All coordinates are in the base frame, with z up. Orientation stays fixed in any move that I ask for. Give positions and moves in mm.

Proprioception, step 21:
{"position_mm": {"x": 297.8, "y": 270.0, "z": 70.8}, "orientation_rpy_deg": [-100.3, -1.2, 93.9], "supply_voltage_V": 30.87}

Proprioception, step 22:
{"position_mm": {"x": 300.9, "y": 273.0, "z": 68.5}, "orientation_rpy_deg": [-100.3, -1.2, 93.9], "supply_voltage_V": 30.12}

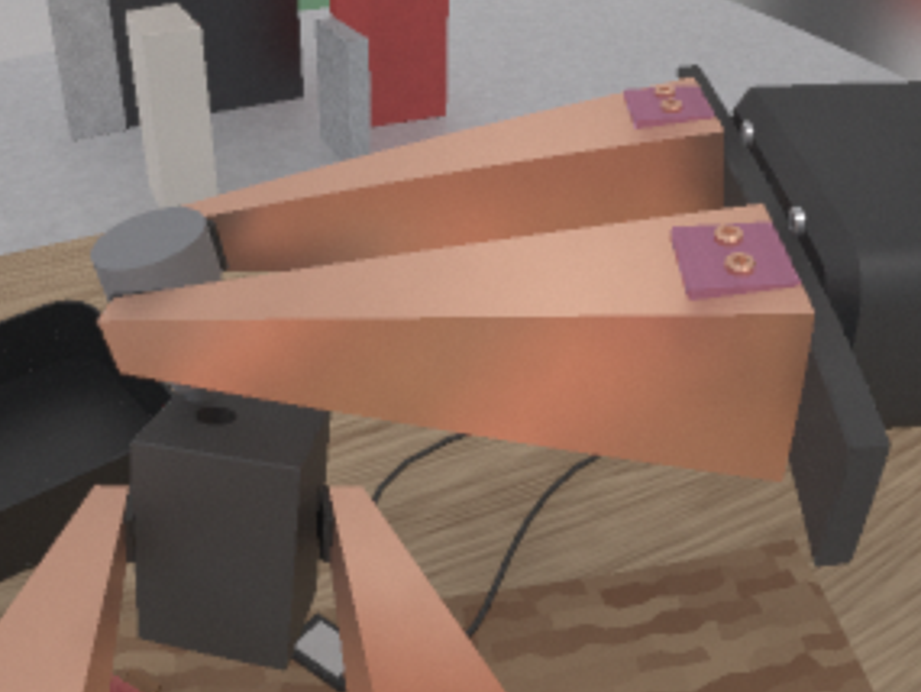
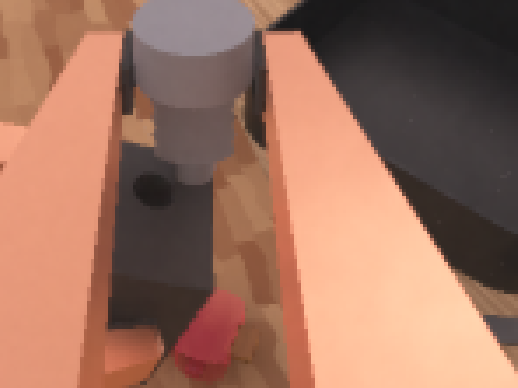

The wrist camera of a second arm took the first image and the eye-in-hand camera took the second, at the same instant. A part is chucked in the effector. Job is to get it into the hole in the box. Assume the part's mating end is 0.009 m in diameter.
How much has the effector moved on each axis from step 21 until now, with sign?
{"x": 3.1, "y": 3.0, "z": -2.3}
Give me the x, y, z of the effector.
{"x": 300.9, "y": 273.0, "z": 68.5}
